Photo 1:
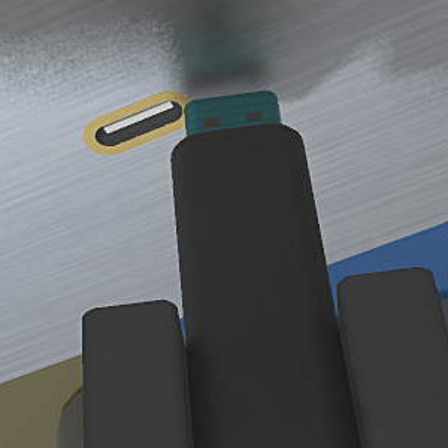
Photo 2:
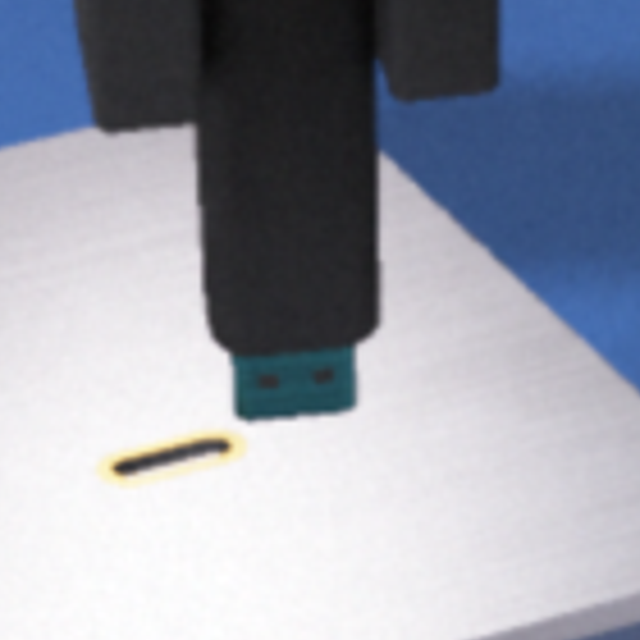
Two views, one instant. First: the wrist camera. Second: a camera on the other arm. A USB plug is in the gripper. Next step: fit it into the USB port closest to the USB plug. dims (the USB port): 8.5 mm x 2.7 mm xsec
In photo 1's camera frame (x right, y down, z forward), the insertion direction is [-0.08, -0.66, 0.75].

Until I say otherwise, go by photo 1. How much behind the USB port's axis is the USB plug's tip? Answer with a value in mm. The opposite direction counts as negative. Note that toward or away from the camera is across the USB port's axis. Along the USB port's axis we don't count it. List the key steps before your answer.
Photo 1: tip at (230, 103), USB port at (138, 123)
Photo 2: tip at (295, 411), USB port at (171, 457)
Let g be the gap along the axis, d the offset away from photo 1's camera, and s the offset to the right in photo 1
s ≈ 8.3 mm
In photo 1 it looks -1.1 mm out along the axis: 0.68 g + 0.73 d - 0.04 s = -1.1
In photo 2 it looks 2.8 mm out along the axis: 0.85 g - 0.53 d + 0.03 s = 2.8
Solving: g = 1.5 mm, d = -2.4 mm
So: -2.4

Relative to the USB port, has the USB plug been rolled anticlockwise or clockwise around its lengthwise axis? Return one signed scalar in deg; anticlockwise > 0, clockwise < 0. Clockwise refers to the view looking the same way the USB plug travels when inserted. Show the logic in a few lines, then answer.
Across its tip, its midline runs from (184, 109) to (276, 97)
Matched to the USB port, that would run from (188, 119) to (273, 87)
So it's rolled about 18° clockwise
So: -18

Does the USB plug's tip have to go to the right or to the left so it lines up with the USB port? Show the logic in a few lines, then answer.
Tip at (230, 103), USB port at (138, 123)
Gap along the axis ≈ 1.5 mm
Pushed straight in, it lands at (228, 92)
Its miss has a component of 93.1 px to the right
Scale that way ≈ 11.21 px/mm
Offset = 93.1 / 11.21 = 8.3 mm
So: Left

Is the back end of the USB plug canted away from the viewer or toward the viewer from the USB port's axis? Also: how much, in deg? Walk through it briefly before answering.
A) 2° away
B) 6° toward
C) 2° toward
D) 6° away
Tip at (230, 103)
30 mm back along its center line: (269, 394)
If it were straight, that would be at (278, 386)
The difference has a component of 7.1 px away from the viewer
At about 8.4 px/mm, that's 7.1 / 8.4 = 0.8 mm
Its back end leans asin(0.8 / 30) = 2° that way, so its tip points toward the viewer
So: A

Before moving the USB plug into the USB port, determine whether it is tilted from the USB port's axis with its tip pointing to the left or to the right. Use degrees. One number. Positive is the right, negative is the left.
1

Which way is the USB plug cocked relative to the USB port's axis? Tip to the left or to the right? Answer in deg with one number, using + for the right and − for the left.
1
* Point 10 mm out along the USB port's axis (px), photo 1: (145, 204)
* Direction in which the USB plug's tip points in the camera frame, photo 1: [-0.06, -0.68, 0.73]
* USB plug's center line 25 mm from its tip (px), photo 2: (283, 73)
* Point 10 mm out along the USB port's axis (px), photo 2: (167, 325)
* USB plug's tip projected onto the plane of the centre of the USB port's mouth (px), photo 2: (295, 430)

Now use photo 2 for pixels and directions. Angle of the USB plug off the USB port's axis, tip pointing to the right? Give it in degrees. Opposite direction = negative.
1

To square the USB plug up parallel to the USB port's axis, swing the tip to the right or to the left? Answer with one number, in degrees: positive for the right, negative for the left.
-1
